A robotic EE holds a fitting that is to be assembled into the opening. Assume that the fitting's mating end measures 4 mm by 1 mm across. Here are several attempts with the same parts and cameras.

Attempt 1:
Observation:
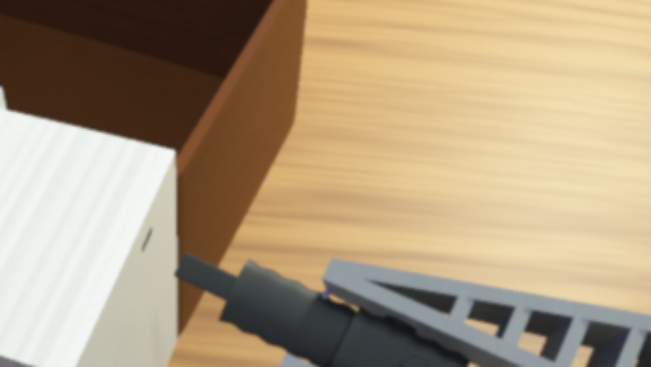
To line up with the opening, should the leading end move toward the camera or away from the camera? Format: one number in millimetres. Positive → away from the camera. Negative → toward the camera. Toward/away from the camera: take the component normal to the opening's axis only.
-0.7
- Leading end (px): (179, 264)
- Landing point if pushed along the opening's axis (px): (144, 254)
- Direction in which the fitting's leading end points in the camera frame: [-0.85, -0.41, 0.34]

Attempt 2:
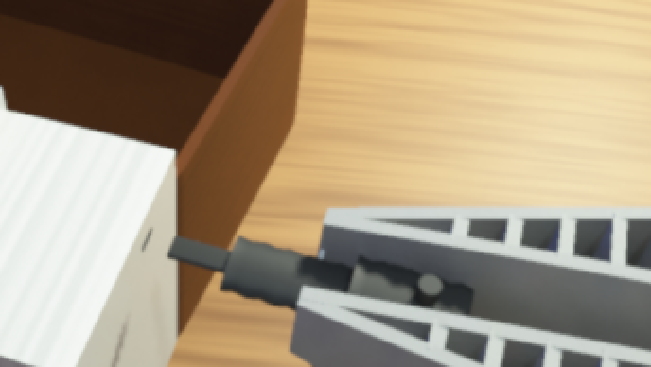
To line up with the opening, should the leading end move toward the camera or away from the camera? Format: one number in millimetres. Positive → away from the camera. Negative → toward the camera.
0.0
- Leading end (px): (170, 246)
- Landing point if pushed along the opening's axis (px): (146, 240)
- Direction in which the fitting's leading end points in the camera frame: [-0.93, -0.26, 0.27]
